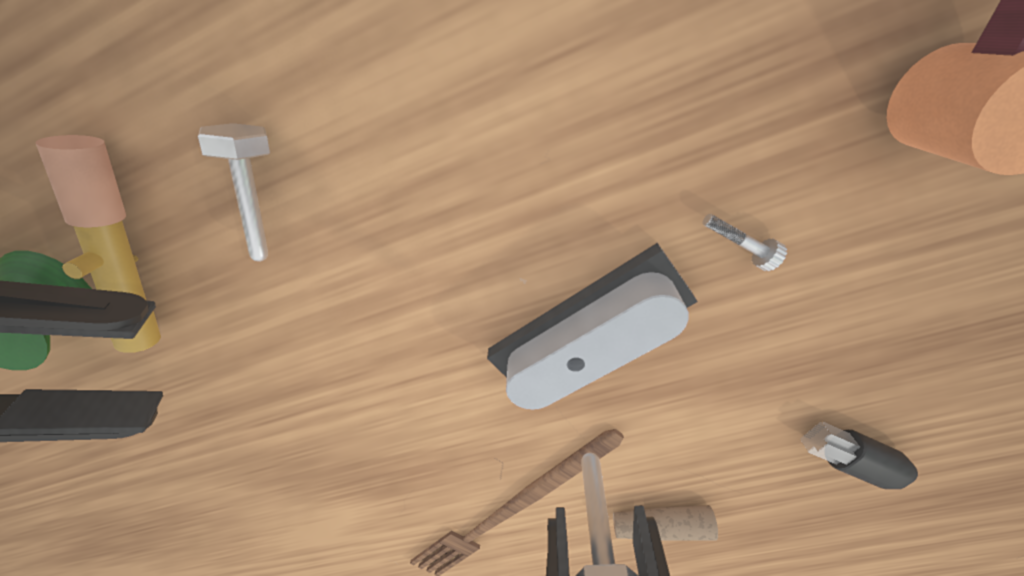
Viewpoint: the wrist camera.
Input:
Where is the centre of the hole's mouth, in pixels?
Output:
(575, 364)
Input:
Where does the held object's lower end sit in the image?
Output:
(589, 454)
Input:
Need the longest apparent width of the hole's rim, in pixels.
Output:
18 px
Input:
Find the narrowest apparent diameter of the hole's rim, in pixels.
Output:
14 px
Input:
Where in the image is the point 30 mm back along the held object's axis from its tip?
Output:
(603, 560)
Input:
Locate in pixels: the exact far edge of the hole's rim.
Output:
(576, 371)
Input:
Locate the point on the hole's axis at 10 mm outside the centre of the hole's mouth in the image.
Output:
(578, 386)
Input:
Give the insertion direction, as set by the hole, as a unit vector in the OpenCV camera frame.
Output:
[0.04, -0.51, 0.86]
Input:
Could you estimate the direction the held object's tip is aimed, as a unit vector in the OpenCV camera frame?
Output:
[0.04, -0.53, 0.85]
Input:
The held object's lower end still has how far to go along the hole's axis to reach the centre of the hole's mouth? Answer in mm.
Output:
22 mm
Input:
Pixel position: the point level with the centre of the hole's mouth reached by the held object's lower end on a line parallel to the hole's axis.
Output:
(582, 401)
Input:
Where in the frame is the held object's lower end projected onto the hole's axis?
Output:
(582, 415)
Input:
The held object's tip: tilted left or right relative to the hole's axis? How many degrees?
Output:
right, 0.2 deg
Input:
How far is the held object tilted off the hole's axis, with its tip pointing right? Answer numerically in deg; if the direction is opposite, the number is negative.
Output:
0.2
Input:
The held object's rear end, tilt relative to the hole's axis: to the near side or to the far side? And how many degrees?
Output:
far side, 1.5 deg
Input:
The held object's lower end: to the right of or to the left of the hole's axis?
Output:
right
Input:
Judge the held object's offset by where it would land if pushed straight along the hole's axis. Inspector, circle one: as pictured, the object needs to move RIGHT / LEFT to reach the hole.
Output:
Left
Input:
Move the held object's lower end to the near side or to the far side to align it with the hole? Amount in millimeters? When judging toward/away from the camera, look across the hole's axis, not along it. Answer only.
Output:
near side, 16 mm
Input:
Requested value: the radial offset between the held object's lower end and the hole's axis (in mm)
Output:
16 mm
